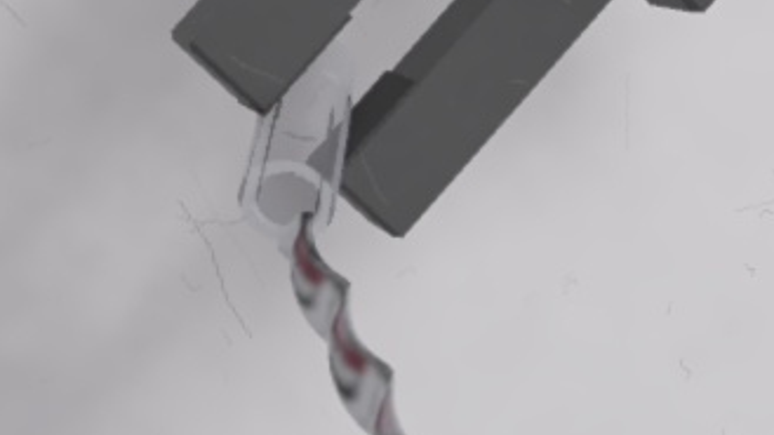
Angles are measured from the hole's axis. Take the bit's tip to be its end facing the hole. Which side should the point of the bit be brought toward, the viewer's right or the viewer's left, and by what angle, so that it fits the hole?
The viewer's right, 20°
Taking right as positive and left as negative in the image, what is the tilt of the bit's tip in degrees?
-20°
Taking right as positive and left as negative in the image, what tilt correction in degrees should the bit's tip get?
20°
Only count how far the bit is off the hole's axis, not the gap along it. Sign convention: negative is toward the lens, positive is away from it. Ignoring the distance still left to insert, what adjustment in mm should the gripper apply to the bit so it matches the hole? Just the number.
4
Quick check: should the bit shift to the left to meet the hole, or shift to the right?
It should shift to the left.
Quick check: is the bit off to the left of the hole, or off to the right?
It's off to the right.
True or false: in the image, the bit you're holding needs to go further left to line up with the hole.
True
